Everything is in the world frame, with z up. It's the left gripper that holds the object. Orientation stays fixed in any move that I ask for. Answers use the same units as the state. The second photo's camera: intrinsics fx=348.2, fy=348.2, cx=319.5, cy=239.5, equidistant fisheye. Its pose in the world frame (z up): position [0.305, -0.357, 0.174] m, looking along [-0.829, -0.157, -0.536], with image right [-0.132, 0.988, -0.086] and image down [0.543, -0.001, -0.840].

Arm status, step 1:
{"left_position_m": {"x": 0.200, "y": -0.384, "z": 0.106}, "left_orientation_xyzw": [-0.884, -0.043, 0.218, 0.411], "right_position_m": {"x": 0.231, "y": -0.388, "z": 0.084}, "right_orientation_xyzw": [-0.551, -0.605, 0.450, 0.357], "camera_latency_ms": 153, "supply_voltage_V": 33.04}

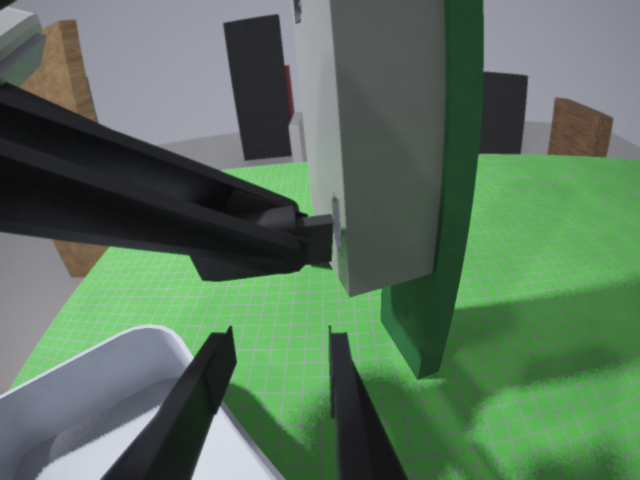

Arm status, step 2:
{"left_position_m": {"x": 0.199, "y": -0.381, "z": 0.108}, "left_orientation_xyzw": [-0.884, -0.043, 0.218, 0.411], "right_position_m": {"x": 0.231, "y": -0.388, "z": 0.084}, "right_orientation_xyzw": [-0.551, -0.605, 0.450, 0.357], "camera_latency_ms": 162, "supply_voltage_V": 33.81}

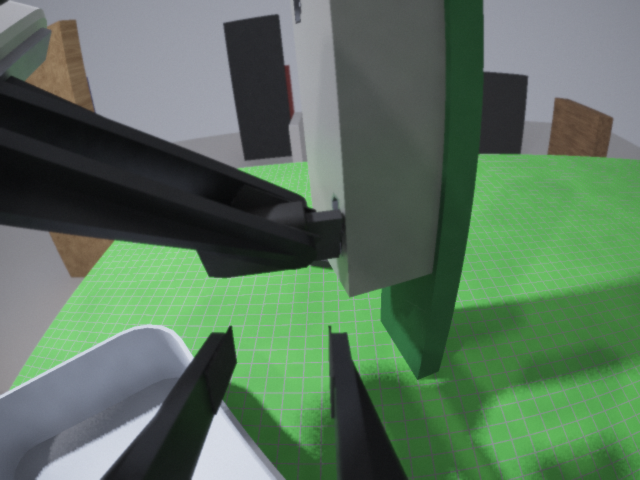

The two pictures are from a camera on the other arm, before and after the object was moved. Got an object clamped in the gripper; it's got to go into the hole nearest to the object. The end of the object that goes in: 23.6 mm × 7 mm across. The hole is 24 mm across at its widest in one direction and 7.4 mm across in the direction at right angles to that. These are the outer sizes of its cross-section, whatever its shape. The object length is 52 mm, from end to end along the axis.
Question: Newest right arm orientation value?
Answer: [-0.551, -0.605, 0.450, 0.357]

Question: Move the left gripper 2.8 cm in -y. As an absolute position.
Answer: {"x": 0.199, "y": -0.409, "z": 0.108}
